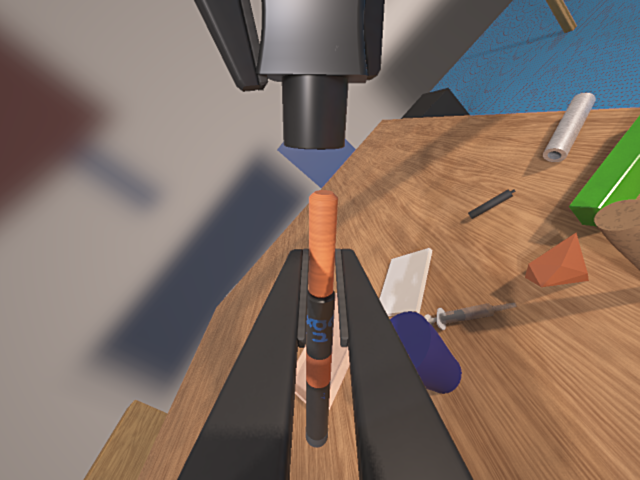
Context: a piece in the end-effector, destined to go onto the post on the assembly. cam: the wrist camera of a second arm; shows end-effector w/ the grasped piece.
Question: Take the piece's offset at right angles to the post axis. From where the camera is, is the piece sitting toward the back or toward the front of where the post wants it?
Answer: front
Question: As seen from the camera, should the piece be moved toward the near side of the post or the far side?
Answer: far
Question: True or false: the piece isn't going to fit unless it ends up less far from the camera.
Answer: False
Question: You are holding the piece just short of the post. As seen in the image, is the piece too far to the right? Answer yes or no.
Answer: No
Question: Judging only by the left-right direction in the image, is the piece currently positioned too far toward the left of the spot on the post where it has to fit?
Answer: Yes
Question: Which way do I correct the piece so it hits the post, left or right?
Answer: right
